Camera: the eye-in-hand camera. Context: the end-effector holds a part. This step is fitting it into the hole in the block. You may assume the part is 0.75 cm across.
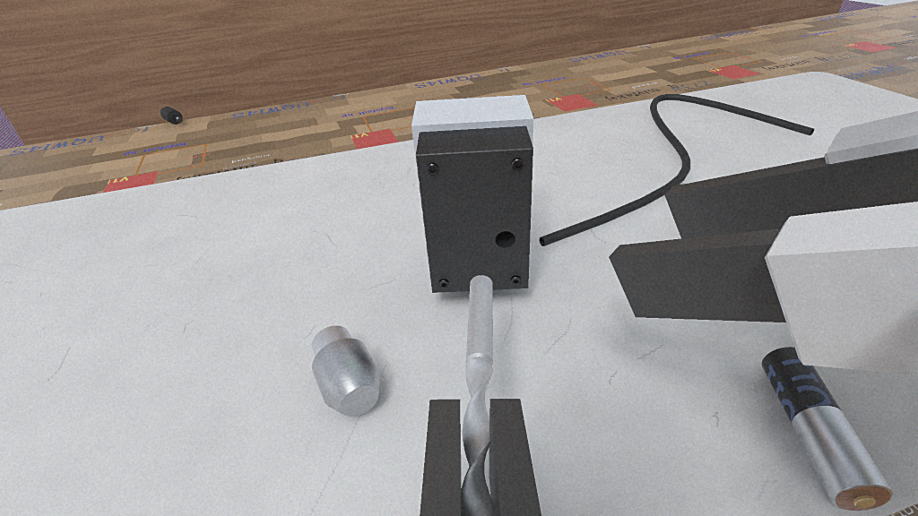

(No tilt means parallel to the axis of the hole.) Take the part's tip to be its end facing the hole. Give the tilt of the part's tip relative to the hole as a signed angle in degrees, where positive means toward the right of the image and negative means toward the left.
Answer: +3°
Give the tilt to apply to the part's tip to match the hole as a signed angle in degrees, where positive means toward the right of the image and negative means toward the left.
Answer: -3°
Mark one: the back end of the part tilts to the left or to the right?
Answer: left
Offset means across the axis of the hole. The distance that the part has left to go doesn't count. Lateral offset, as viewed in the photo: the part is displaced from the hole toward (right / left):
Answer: Left
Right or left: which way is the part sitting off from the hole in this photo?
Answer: left
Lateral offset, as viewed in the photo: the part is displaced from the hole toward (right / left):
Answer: Left
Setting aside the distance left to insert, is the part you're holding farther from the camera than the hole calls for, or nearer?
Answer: Nearer
